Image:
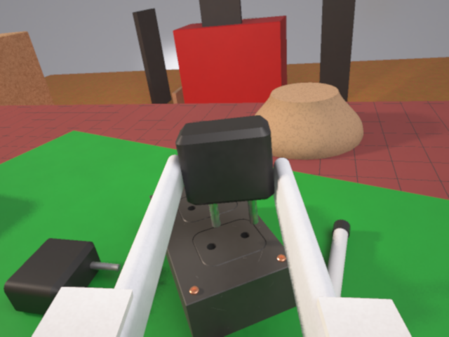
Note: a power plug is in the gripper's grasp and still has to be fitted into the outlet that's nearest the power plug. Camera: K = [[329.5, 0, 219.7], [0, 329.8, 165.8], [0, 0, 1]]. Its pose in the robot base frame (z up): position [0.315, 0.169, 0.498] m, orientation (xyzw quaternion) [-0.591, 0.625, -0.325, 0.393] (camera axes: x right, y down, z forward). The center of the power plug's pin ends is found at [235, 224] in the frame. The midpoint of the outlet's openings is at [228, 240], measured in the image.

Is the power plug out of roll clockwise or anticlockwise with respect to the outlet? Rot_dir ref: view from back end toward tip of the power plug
Clockwise

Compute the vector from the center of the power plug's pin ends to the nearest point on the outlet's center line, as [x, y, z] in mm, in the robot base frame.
[0.8, 4.5, 0.0]

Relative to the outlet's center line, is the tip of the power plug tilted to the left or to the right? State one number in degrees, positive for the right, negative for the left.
1

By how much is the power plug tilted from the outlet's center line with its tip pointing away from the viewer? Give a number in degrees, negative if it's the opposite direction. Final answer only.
-3

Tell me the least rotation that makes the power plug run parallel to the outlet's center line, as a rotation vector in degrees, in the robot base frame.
[1, -3, 0]

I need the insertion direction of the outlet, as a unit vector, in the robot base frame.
[0.00, 0.00, -1.00]

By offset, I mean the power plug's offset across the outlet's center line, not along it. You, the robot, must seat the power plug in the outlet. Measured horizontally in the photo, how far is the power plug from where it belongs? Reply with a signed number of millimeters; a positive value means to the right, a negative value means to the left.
+4 mm

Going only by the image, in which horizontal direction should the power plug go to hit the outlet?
Leftward

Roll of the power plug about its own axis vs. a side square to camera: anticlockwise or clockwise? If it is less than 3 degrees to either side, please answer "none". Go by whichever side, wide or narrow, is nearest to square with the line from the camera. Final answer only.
Clockwise
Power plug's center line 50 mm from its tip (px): [223, 131]
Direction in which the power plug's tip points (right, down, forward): [0.13, 0.89, 0.44]
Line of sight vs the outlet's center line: 49 degrees
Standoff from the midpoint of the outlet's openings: 11 mm
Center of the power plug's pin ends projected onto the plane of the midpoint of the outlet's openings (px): [237, 241]
